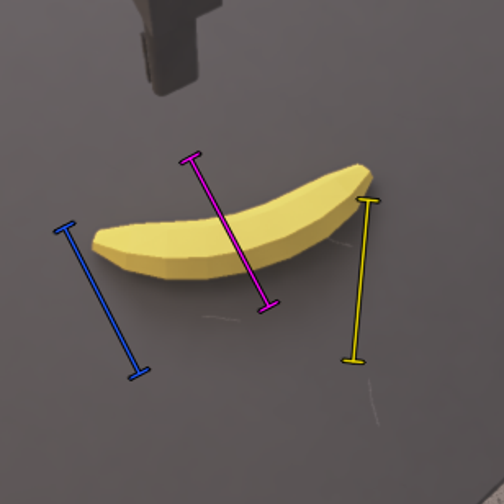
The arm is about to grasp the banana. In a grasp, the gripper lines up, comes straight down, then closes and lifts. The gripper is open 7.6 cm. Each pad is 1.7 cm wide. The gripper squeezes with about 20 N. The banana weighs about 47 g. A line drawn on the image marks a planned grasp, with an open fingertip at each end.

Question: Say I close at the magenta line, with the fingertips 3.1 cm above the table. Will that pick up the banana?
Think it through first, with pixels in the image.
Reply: Open fingertips: (190, 158) and (268, 306)
Way in: clear.
Between the pads: nothing. They close 0.8 cm short of it.
Answer: No.
